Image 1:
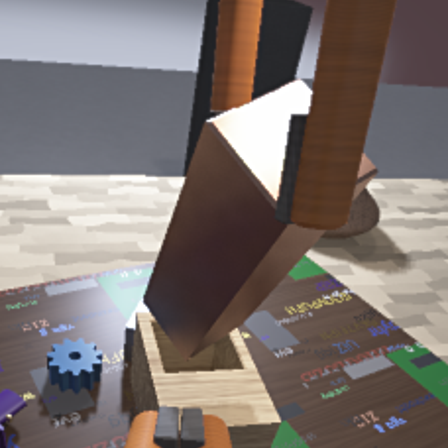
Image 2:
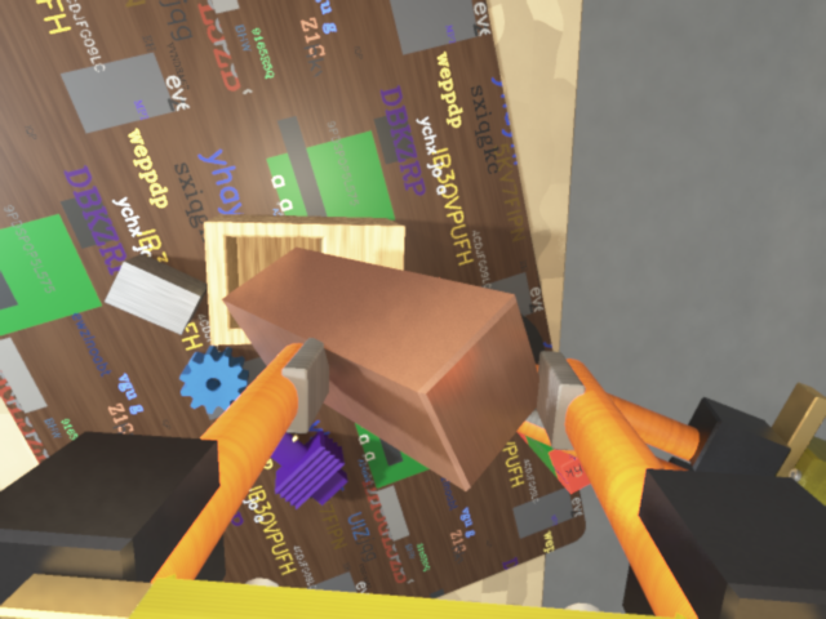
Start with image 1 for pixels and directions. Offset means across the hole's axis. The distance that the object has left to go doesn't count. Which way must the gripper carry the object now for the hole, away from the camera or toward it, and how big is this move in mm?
Away from the camera, 4.5 mm.
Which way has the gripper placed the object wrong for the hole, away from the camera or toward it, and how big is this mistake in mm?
Toward the camera, 4.5 mm.
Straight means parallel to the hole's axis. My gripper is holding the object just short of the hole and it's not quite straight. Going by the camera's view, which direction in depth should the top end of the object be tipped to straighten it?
Away from the camera
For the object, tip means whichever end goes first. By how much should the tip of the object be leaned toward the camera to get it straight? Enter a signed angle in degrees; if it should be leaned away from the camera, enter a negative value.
27°
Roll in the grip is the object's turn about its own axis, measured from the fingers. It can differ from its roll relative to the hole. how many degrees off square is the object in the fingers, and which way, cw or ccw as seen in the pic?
30° ccw
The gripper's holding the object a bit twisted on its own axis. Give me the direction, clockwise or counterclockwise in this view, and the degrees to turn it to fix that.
Clockwise, 30°
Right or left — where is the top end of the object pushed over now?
It is pushed over to the right.
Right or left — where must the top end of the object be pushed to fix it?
It must be pushed to the left.
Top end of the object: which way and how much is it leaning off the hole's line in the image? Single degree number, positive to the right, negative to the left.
10°
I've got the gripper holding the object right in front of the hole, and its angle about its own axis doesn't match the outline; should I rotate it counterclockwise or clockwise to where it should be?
Rotate it 30° clockwise.
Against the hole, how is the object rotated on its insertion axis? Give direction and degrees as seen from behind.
Anticlockwise 30°
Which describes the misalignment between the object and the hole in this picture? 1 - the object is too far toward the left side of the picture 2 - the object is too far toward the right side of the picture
1
